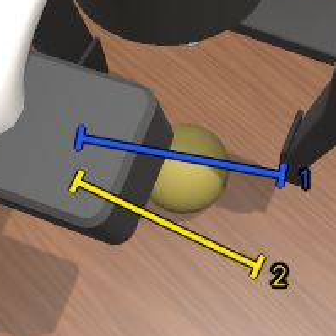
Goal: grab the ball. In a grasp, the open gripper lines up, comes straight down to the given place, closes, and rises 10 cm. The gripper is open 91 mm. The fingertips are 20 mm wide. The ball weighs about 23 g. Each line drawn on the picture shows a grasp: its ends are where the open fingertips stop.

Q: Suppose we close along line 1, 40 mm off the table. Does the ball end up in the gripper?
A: No
